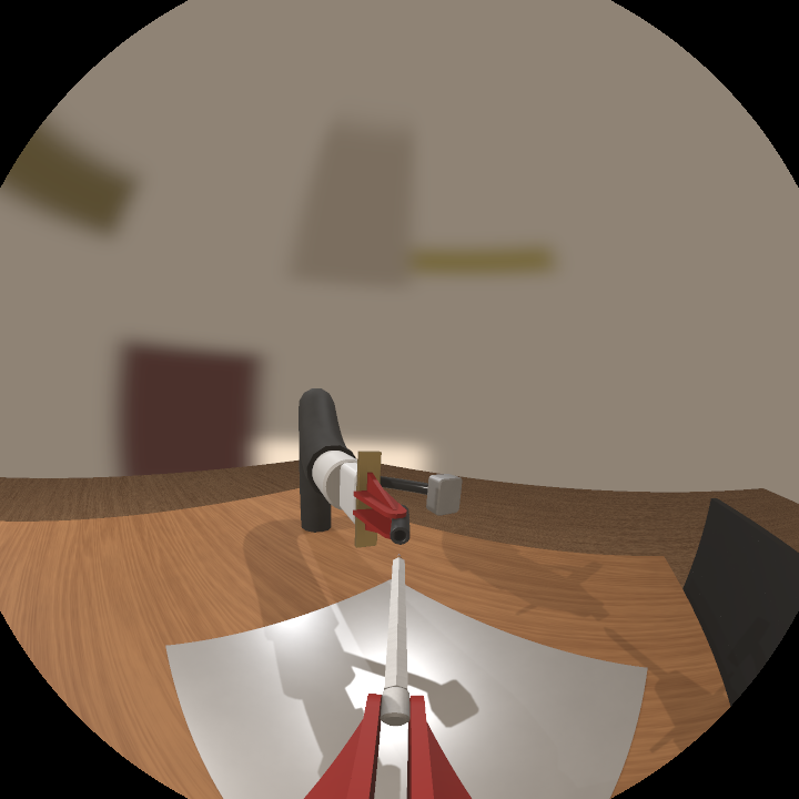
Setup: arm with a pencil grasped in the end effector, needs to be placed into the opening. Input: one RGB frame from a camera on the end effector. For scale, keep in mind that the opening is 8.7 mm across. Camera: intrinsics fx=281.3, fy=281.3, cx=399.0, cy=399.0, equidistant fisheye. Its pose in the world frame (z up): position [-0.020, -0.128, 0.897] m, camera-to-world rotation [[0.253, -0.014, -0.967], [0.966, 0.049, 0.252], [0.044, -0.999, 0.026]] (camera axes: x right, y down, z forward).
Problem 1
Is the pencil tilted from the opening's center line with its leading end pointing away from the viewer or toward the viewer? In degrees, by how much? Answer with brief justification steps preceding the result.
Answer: Leading end at (398, 554)
50 mm back along its center line: (398, 594)
If it were straight, that would be at (397, 598)
The difference has a component of 3.8 px toward the viewer
At about 1.49 px/mm, that's 3.8 / 1.49 = 2.6 mm
Its tail end leans asin(2.6 / 50) = 3° that way, so its leading end points away from the viewer
Answer: away, 3°

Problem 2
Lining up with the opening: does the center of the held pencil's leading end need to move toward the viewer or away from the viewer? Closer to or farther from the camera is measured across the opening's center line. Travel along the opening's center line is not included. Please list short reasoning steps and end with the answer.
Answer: Leading end at (398, 554), opening at (400, 536)
Gap along the axis ≈ 13.3 mm
Pushed straight in, it lands at (399, 546)
Its miss has a component of 10.1 px away from the viewer
Scale that way ≈ 1.24 px/mm
Offset = 10.1 / 1.24 = 8.1 mm
Answer: toward

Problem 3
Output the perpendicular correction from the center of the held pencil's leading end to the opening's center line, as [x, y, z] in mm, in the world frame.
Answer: [-0.2, 0.3, 8.2]

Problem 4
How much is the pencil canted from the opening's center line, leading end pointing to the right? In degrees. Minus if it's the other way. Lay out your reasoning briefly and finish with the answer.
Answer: Leading end at (398, 554)
50 mm back along its center line: (398, 594)
If it were straight, that would be at (397, 598)
The difference has a component of 0.9 px to the right
At about 2.02 px/mm, that's 0.9 / 2.02 = 0.4 mm
Its tail end leans asin(0.4 / 50) = 0° that way
Answer: 0

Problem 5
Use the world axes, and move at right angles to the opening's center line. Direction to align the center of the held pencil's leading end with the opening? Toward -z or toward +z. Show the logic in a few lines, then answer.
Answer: Move to the right ≈ 0.4 mm, along [0.27, 0.96, 0.01]
Move away from the viewer ≈ -8.2 mm, along [0.04, 0.00, -1.00]
z: 0.4 × 0.01 + -8.2 × -1.0 = 8.2 mm
Answer: +z

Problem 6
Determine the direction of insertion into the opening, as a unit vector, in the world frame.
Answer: [-0.96, 0.27, -0.03]

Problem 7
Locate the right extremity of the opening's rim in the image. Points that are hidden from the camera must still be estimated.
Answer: (406, 536)

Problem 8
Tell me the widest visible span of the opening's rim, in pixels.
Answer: 13 px

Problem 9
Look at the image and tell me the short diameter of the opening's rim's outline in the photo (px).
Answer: 11 px

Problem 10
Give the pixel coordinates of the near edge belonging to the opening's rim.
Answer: (400, 530)

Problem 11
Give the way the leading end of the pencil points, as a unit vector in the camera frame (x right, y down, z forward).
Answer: [0.01, 0.11, 0.99]

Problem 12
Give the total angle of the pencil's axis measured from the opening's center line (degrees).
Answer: 3°
